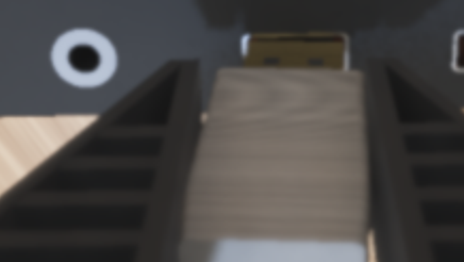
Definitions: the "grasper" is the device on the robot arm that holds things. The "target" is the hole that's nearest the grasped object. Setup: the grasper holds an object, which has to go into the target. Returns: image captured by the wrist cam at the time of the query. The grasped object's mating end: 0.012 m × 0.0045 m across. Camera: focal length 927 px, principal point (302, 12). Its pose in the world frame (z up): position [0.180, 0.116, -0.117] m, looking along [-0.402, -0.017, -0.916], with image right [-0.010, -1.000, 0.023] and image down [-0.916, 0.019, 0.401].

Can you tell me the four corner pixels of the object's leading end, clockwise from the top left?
(247, 40), (343, 41), (343, 73), (248, 72)
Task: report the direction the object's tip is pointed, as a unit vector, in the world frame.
[0.00, -0.06, -1.00]
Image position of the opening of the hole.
(295, 54)
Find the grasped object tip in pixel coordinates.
(295, 57)
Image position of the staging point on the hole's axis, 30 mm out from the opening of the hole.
(300, 191)
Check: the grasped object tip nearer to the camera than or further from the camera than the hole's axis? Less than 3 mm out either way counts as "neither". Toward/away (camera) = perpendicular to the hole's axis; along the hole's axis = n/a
neither
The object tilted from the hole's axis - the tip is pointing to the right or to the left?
right
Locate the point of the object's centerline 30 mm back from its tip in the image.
(281, 196)
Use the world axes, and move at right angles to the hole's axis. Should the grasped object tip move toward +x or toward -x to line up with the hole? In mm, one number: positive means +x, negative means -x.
+0.1
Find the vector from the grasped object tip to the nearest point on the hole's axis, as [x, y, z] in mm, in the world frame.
[0.1, 0.0, 0.0]
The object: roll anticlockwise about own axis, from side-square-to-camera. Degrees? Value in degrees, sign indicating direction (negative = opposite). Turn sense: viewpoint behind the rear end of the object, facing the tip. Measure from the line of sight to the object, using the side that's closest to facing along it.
+5
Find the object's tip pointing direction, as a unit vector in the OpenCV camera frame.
[0.04, -0.40, 0.91]
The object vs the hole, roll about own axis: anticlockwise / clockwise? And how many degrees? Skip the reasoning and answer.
clockwise, 1°
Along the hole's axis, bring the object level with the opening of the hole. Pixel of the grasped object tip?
(295, 55)
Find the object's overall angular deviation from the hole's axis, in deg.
4°
